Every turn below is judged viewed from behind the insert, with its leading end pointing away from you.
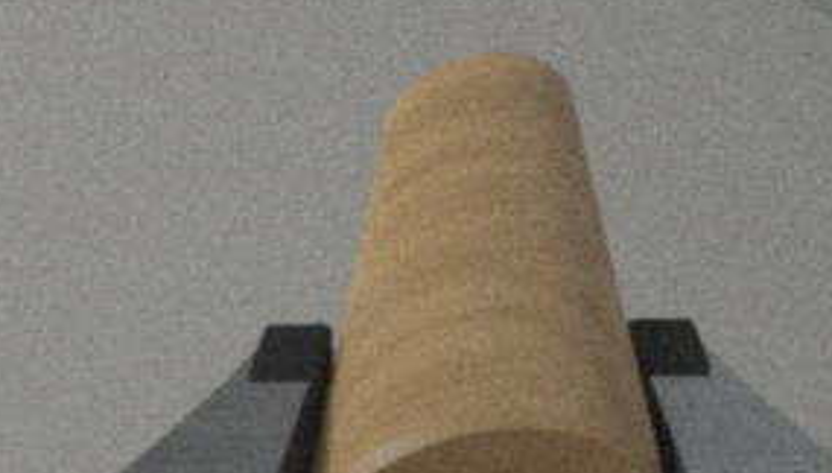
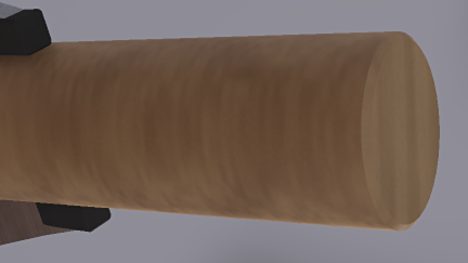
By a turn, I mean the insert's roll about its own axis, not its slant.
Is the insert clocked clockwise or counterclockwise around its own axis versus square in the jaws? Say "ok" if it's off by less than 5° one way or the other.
counterclockwise
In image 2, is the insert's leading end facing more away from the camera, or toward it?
toward
